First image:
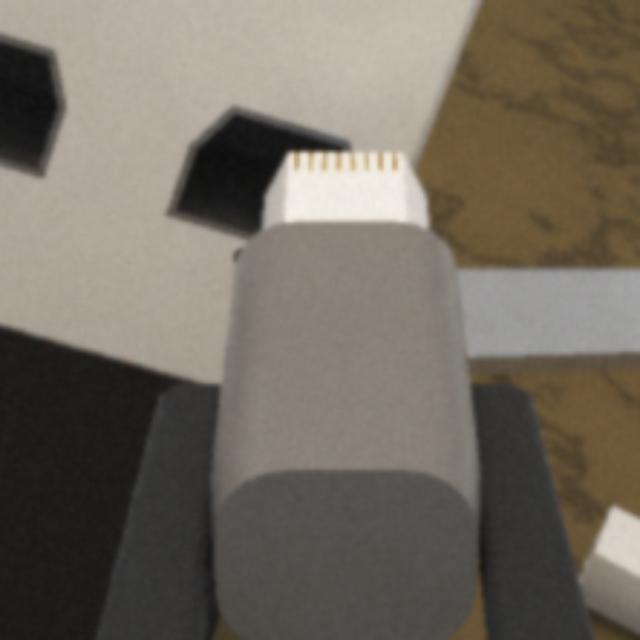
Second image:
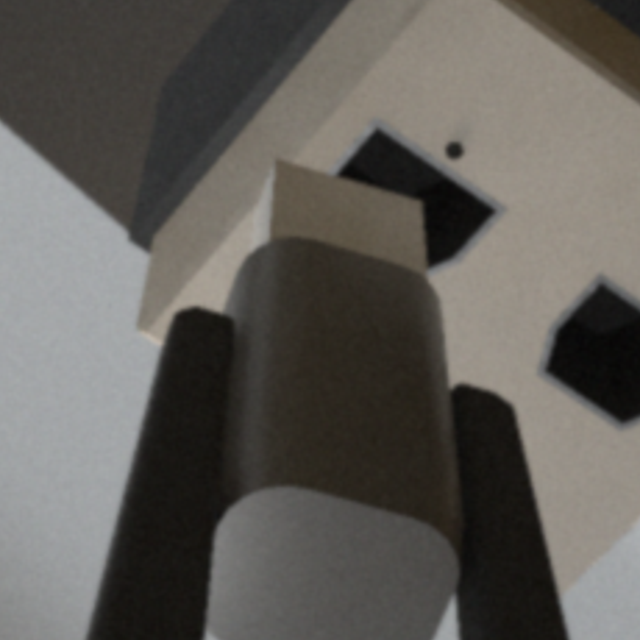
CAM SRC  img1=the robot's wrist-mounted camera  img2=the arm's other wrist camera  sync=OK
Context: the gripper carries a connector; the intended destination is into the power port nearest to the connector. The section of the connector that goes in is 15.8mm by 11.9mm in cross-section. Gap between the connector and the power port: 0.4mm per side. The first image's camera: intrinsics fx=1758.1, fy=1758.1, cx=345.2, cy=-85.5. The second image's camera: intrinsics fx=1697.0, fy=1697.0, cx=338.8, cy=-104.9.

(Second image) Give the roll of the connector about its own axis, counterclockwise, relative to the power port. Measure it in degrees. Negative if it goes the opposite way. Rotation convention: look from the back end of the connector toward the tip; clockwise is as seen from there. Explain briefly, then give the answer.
Across its tip, its midline runs from (257, 205) to (401, 248)
Matched to the power port, that would run from (268, 186) to (389, 267)
So it's rolled about 19° counterclockwise
Answer: +19

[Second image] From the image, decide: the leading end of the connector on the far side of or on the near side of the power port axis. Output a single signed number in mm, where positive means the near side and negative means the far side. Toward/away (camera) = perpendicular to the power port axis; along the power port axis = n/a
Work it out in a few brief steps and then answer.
The second image: tip at (329, 227), power port at (401, 209)
The first image: tip at (345, 205), power port at (269, 182)
Let g be the gap along the axis, d the offset away from the second image's camera, and s the offset to the right in the second image
s ≈ -7.6 mm
In the second image it looks 1.3 mm out along the axis: 0.5 g + 0.87 d + 0.04 s = 1.3
In the first image it looks 1.7 mm out along the axis: 0.47 g - 0.79 d + 0.38 s = 1.7
Solving: g = 6.5 mm, d = -1.9 mm
Answer: +1.9

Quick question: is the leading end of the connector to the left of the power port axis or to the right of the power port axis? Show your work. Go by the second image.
Tip at (329, 227), power port at (401, 209)
Gap along the axis ≈ 6.4 mm
Pushed straight in, it lands at (330, 196)
Its miss has a component of 70.6 px left
Scale that way ≈ 9.33 px/mm
Offset = 70.6 / 9.33 = 7.6 mm
Answer: left
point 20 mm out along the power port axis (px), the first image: (261, 286)
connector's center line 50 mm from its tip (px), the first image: (345, 545)
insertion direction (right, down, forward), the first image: [0.00, -0.33, 0.94]
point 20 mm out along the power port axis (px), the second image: (408, 315)
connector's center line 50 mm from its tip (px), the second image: (326, 568)
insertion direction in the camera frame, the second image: [0.00, -0.33, 0.94]
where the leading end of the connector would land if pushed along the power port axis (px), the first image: (345, 174)

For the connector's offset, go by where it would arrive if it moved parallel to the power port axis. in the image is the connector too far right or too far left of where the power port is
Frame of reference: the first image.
too far right
